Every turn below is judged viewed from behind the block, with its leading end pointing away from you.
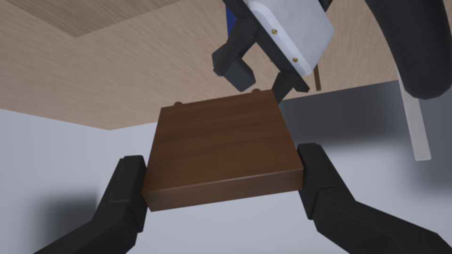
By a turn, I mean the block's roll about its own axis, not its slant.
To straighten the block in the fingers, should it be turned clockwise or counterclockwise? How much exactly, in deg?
7 degrees clockwise

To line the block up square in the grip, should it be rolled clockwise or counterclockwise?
Clockwise
